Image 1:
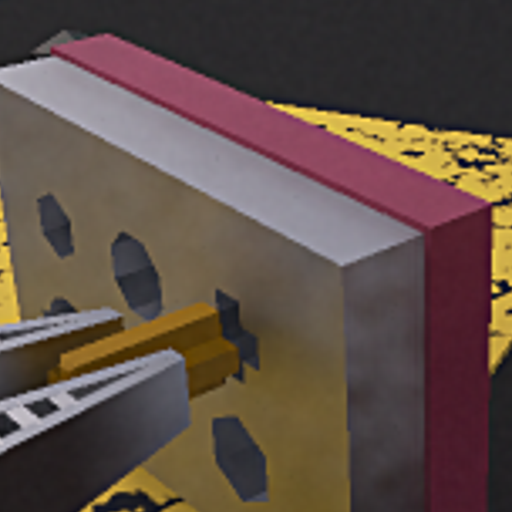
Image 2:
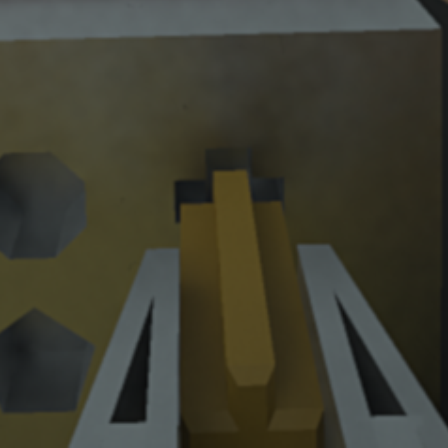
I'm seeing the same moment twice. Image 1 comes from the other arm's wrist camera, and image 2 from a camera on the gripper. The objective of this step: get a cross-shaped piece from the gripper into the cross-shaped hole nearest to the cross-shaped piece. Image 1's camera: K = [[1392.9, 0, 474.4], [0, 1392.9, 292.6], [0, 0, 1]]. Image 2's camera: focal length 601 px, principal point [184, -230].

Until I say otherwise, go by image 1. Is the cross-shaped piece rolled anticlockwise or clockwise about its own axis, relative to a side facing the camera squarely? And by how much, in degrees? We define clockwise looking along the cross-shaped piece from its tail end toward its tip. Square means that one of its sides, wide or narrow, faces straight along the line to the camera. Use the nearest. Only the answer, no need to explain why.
34 degrees clockwise
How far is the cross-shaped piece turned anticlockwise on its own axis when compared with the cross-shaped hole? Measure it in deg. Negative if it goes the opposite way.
0
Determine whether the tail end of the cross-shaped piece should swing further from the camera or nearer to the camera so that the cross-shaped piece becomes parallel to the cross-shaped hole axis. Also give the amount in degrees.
0 degrees
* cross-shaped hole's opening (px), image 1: [230, 336]
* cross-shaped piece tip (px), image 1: [218, 341]
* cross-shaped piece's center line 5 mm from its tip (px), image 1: [197, 349]
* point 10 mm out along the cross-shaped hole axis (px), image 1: [187, 353]
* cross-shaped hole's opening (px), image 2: [229, 200]
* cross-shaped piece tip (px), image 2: [230, 213]
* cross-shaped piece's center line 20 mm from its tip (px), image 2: [242, 330]
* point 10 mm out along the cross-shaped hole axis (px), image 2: [234, 249]
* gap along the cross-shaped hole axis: 0.28 cm
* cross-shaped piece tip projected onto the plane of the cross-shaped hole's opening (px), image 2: [229, 200]
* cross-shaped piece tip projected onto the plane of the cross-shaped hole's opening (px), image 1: [230, 336]
